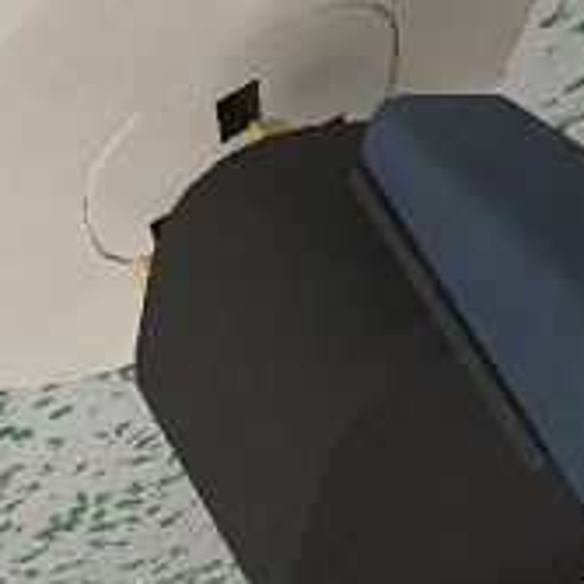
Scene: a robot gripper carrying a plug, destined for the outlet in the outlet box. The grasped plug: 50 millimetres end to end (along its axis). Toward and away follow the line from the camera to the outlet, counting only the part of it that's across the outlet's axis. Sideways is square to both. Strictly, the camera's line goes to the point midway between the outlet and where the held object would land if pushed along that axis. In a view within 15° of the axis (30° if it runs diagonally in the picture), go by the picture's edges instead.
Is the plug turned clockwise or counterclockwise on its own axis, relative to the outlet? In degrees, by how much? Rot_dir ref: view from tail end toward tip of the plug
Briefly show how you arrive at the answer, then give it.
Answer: Across its tip, its midline runs from (143, 205) to (349, 181)
Matched to the outlet, that would run from (147, 243) to (350, 143)
So it's rolled about 25° clockwise
=> clockwise, 25 degrees
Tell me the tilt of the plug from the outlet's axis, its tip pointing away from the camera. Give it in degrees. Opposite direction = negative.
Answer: +19
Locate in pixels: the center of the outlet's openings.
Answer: (243, 143)
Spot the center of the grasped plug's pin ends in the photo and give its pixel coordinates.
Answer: (248, 193)
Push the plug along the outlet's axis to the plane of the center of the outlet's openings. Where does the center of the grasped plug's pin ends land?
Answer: (218, 157)
